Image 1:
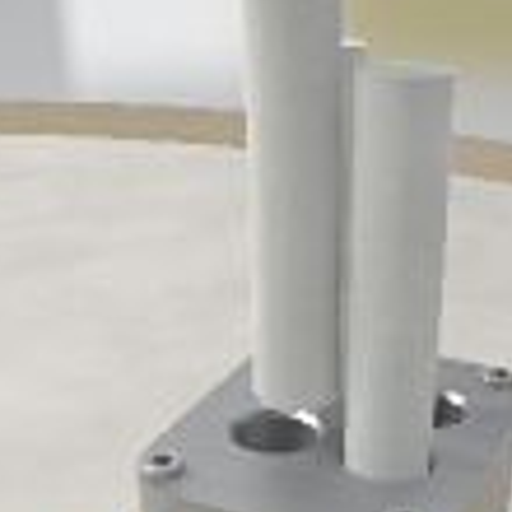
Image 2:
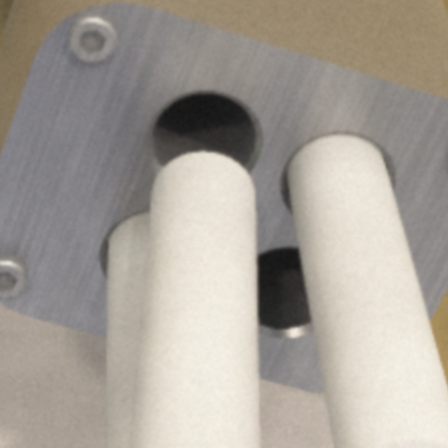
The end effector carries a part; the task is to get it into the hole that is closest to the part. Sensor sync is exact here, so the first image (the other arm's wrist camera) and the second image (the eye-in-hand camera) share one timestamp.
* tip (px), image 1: (296, 393)
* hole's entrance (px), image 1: (275, 430)
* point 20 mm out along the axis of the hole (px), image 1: (274, 305)
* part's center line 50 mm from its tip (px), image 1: (293, 51)
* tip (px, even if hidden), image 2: (203, 192)
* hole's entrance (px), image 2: (204, 142)
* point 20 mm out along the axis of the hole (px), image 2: (212, 233)
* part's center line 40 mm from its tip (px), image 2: (196, 411)
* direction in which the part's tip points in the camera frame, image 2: [0.04, -0.49, 0.87]
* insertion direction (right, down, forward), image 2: [-0.02, -0.49, 0.87]
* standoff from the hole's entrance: 6 mm
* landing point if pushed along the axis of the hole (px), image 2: (201, 164)
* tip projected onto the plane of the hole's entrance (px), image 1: (295, 432)
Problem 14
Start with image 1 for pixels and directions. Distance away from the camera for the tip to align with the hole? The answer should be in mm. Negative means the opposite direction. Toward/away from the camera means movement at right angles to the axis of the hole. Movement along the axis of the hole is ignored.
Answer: 1
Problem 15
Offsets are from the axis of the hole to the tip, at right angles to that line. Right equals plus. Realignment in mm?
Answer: -3 mm
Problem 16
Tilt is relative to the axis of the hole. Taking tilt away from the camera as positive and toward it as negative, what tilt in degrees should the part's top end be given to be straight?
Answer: +4°
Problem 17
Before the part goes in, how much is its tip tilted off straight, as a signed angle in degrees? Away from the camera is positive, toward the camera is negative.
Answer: +4°
